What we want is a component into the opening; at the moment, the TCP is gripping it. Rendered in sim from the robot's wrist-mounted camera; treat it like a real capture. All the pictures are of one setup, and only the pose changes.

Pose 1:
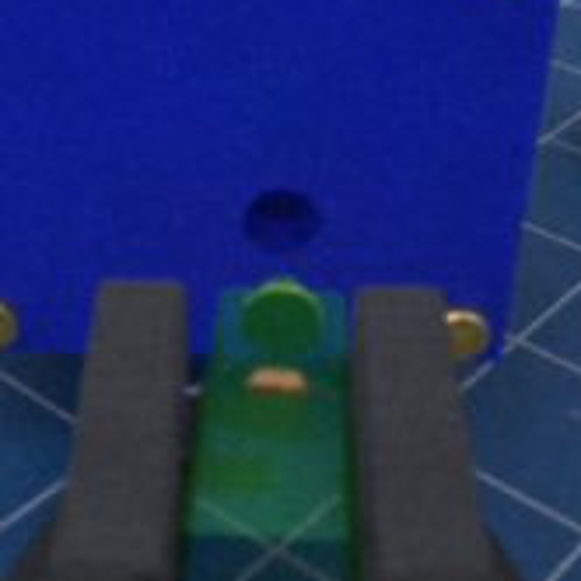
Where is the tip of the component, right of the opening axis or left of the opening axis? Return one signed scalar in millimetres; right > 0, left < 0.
0.0

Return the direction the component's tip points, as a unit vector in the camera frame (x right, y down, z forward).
[0.05, -0.59, 0.81]

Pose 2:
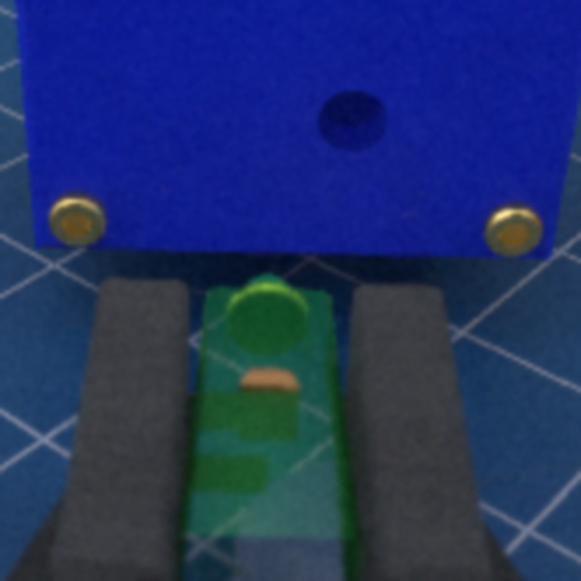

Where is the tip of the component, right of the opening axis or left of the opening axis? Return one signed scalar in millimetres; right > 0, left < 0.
-9.5

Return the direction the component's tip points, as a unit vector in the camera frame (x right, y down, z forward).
[0.01, -0.59, 0.81]

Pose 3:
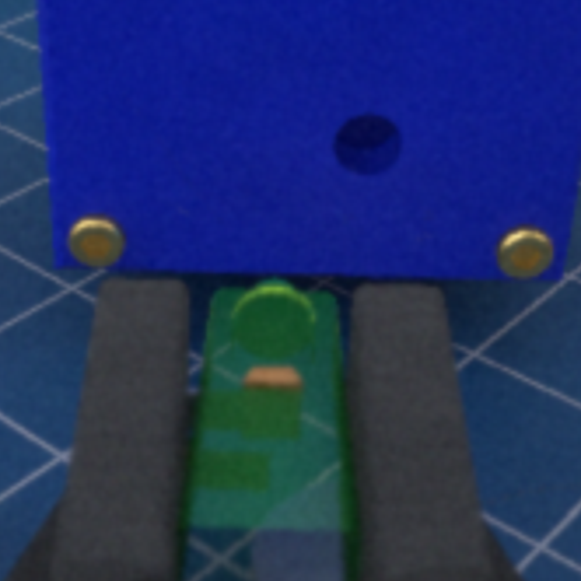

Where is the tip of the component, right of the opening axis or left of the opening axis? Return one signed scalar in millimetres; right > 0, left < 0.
-10.4

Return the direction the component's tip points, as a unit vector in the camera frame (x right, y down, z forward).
[0.03, -0.57, 0.82]

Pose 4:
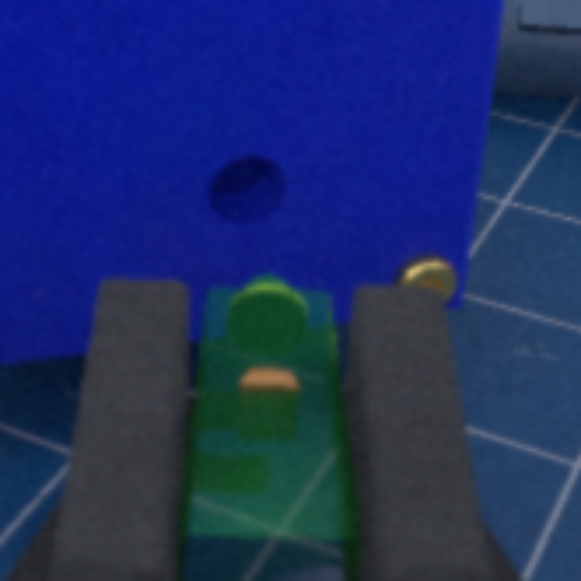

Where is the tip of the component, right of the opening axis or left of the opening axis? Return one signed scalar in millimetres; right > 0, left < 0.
-2.0

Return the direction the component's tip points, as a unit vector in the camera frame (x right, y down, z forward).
[0.01, -0.59, 0.81]
